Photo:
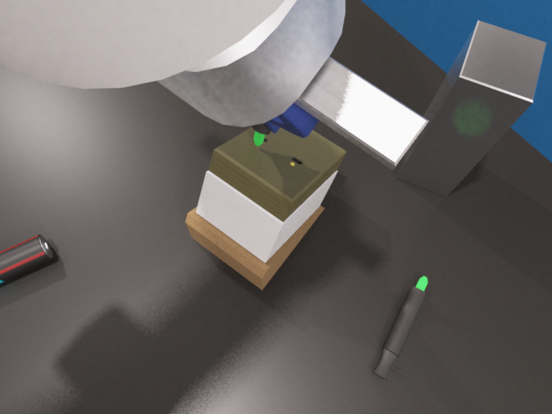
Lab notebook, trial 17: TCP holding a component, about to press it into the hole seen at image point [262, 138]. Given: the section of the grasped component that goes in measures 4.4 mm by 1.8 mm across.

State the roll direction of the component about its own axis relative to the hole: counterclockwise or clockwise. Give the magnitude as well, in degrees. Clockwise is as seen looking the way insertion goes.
Unclear from this view: probably between 21° clockwise and 24° counterclockwise. A closer look or another angle would help.

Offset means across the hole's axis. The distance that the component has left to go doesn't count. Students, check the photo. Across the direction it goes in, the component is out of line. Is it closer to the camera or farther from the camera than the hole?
Closer

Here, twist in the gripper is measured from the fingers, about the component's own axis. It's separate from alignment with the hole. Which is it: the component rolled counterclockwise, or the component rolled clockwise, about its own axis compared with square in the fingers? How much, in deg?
Unclear from this view: somewhere between 20° clockwise and 24° counterclockwise. I'd look again from closer, or from another side.

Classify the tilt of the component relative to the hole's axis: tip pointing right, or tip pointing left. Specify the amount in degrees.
Right, 4°

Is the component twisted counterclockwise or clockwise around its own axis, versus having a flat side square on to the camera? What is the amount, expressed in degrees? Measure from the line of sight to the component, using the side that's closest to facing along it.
Unclear from this view: probably between 65° clockwise and 20° clockwise. A closer look or another angle would help.
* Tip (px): (257, 145)
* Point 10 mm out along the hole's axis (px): (268, 120)
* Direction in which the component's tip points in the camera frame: [-0.23, 0.71, 0.66]
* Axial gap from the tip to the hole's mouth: 2 mm
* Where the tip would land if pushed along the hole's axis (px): (256, 148)
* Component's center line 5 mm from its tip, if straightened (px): (260, 136)
